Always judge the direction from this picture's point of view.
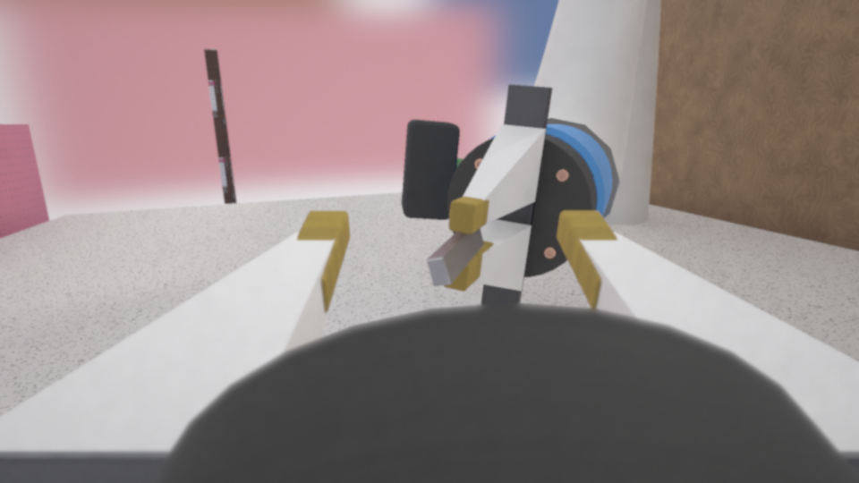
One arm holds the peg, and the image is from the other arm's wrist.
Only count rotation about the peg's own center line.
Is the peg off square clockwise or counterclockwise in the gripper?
Counterclockwise

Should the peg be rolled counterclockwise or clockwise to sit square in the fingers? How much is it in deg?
Clockwise, 20°
